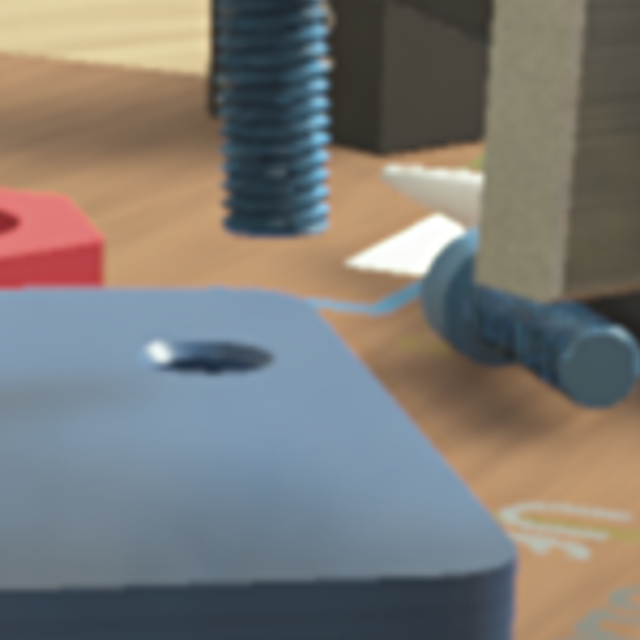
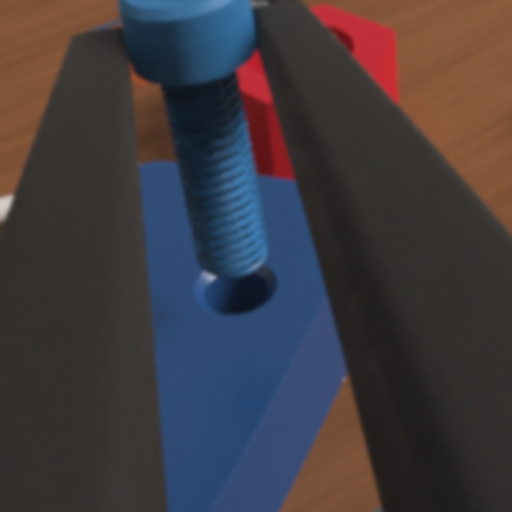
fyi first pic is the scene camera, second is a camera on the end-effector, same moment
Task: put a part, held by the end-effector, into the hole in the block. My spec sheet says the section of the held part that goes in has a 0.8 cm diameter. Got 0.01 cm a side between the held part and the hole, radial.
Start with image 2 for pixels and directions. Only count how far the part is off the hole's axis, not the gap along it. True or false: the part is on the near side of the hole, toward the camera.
True
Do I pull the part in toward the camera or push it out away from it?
Push it out away from the camera, 7.4 mm.
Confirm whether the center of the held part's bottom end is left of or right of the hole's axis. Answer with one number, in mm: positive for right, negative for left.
0.1
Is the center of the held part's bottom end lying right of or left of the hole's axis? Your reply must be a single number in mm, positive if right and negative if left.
0.1
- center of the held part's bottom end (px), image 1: x=275, y=228
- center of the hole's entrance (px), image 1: x=205, y=357
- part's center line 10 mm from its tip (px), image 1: x=272, y=89
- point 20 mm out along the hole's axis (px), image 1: x=211, y=87
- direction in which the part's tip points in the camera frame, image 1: [-0.01, 0.95, 0.31]
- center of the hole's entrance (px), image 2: x=235, y=286
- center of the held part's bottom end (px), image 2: x=232, y=256
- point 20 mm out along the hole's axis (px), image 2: x=216, y=153
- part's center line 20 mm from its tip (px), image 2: x=203, y=101
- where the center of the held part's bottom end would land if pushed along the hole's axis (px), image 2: x=242, y=327
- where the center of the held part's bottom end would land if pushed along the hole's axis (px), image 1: x=271, y=377
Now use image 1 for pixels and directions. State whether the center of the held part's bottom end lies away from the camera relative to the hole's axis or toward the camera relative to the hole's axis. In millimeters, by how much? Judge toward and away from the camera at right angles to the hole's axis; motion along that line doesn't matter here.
5.6 mm toward
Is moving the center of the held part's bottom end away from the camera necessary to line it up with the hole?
yes
